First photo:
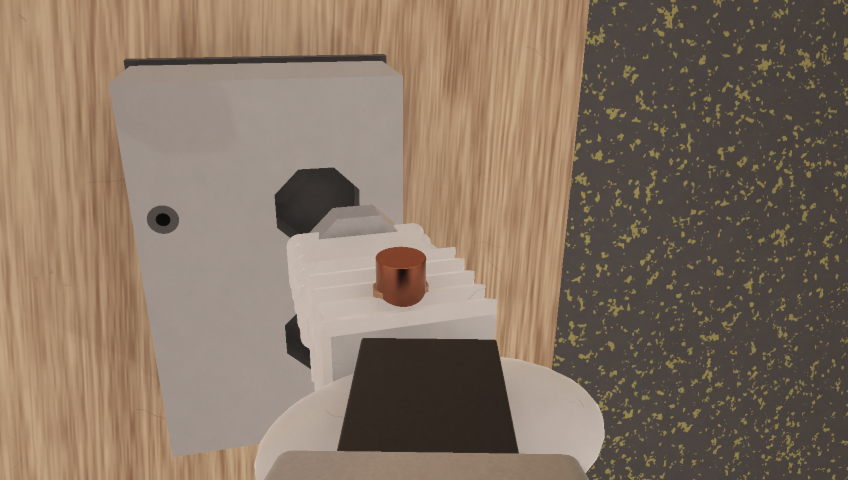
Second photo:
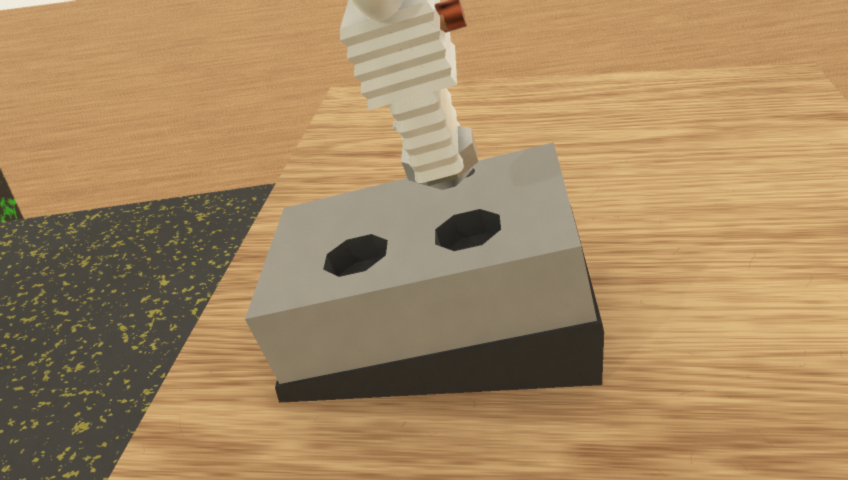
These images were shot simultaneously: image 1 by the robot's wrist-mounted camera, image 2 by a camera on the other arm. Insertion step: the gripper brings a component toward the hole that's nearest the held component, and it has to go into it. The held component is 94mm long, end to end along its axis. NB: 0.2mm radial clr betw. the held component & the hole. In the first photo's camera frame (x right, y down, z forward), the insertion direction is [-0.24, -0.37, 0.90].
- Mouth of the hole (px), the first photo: (318, 208)
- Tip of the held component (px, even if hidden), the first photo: (349, 240)
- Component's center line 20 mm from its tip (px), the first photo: (364, 272)
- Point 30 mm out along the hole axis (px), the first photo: (329, 246)
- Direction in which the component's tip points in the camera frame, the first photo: [-0.28, -0.39, 0.88]
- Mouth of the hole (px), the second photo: (467, 229)
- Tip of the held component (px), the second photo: (448, 180)
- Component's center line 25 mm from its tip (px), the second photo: (427, 118)
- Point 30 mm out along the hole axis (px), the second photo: (446, 161)
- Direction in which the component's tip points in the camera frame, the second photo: [0.30, 0.78, 0.55]
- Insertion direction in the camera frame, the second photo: [0.28, 0.81, 0.52]
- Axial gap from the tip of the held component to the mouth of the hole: 25.6 mm
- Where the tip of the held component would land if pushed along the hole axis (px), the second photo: (466, 238)
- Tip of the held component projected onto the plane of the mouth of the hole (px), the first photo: (338, 208)
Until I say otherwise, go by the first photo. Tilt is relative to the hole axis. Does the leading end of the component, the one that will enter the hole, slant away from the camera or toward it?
toward
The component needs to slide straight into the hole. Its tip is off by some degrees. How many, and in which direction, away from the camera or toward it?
2 degrees, toward the camera.
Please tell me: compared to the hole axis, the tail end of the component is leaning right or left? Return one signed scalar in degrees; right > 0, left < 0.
+2
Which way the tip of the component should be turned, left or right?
It should be turned to the right.
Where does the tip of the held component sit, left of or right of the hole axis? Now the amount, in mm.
5.7 mm right
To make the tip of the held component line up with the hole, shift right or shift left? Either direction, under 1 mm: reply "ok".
Left
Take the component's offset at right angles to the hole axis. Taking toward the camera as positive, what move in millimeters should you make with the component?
2.0 mm
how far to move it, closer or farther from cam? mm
closer, 2.0 mm
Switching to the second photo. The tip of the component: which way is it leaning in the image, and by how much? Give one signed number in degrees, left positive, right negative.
-2°
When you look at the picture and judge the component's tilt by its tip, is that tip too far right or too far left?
The tip is too far right.
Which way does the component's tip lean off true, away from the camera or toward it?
Away
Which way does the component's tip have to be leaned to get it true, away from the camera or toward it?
Toward
